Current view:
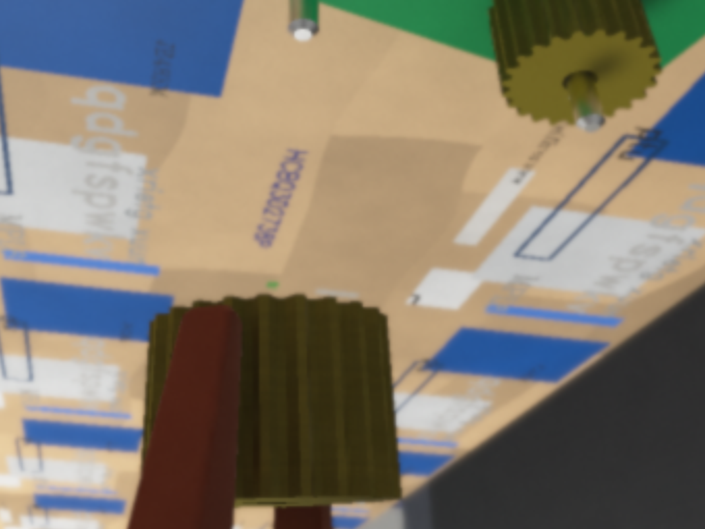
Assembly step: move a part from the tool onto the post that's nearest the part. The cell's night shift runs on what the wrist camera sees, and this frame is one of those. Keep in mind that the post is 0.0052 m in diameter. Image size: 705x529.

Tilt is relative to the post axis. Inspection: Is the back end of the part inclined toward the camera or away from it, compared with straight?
The back end is inclined 9° away from the camera.

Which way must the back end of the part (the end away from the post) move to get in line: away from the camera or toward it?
Toward it

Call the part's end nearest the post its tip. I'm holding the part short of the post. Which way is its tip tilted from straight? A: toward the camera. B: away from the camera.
A

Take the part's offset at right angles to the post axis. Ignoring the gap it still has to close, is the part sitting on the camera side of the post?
No

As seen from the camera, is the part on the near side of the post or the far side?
far

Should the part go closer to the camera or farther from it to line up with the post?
Closer

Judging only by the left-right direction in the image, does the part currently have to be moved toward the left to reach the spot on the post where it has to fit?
No

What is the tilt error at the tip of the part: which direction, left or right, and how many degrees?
Left, 3°

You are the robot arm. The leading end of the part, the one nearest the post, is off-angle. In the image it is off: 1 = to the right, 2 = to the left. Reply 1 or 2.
2

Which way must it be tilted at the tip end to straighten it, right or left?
right
